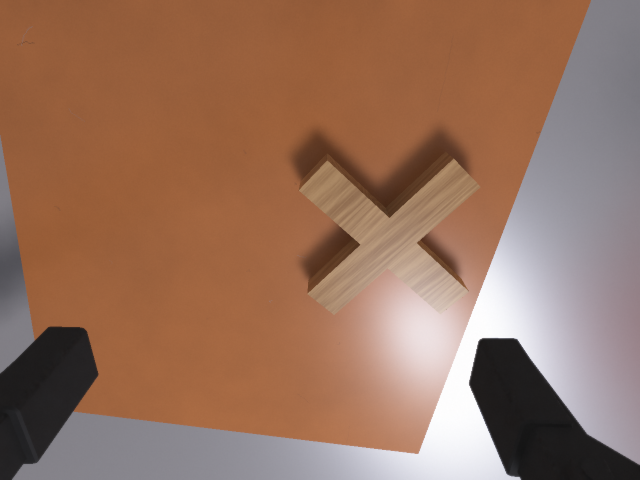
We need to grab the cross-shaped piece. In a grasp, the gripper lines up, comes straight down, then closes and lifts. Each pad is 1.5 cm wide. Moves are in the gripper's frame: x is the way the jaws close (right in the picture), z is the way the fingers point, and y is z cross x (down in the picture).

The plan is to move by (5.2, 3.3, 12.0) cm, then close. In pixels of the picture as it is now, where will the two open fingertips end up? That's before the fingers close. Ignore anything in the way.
(302, 260) and (485, 265)

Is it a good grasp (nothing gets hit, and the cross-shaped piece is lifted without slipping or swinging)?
Yes

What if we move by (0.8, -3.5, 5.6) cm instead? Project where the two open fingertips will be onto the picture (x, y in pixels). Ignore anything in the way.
(172, 176) and (460, 183)

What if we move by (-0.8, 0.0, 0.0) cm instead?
(66, 351) and (445, 361)

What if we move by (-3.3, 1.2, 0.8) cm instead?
(8, 362) and (350, 371)
